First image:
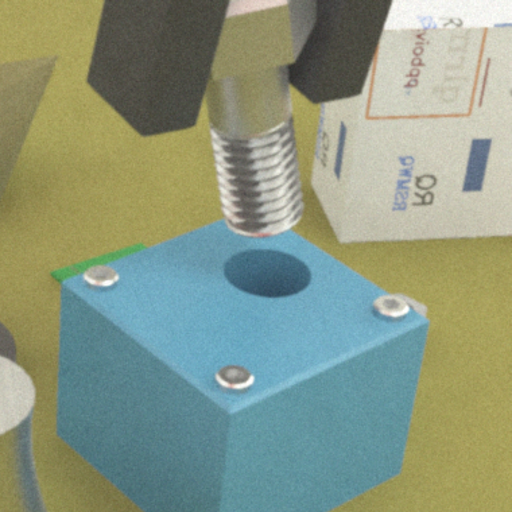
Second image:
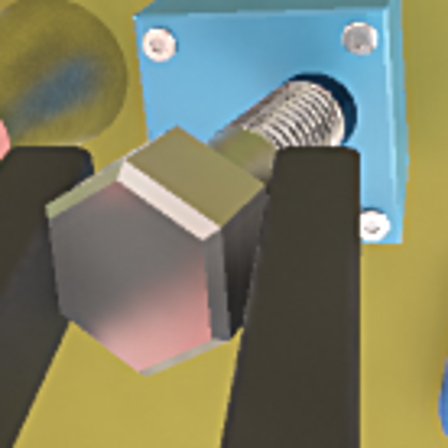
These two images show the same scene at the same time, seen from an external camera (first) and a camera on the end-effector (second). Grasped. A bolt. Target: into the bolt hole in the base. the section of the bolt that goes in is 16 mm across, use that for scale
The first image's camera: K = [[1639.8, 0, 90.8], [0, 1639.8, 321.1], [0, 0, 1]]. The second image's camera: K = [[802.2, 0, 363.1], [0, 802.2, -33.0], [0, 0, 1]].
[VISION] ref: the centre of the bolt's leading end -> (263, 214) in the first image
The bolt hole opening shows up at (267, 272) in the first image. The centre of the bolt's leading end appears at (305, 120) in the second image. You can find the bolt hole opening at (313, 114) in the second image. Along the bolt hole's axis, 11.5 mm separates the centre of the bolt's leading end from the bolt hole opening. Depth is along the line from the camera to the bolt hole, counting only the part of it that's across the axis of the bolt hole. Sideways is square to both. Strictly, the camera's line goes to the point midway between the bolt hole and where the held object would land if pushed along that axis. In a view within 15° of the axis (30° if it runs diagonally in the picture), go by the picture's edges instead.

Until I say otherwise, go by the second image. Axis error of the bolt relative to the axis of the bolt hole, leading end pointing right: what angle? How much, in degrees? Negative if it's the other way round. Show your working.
Leading end at (305, 120)
50 mm back along its center line: (149, 259)
If it were straight, that would be at (237, 281)
The difference has a component of 91.0 px left
At about 8.02 px/mm, that's 91.0 / 8.02 = 11.3 mm
Its tail end leans asin(11.3 / 50) = 13° that way, so its leading end points right
Answer: 13
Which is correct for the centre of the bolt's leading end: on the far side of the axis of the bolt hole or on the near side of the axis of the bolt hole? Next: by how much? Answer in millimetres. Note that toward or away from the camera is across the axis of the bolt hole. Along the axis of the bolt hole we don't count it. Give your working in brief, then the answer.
The second image: leading end at (305, 120), bolt hole at (313, 114)
The first image: leading end at (263, 214), bolt hole at (267, 272)
Let g be the gap along the axis, d the offset away from the second image's camera, and s the offset to the right in the second image
s ≈ -1.0 mm
In the second image it looks 1.7 mm out along the axis: 0.41 g + 0.91 d + 0.01 s = 1.7
In the first image it looks 11.1 mm out along the axis: 0.84 g - 0.51 d + 0.19 s = 11.1
Solving: g = 11.4 mm, d = -3.3 mm
Answer: Near side, 3.3 mm
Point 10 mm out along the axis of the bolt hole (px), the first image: (272, 229)
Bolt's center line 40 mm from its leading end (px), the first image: (240, 40)
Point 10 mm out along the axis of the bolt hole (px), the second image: (305, 134)
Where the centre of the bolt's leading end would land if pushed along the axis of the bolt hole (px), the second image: (315, 97)
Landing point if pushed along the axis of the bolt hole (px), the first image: (257, 264)
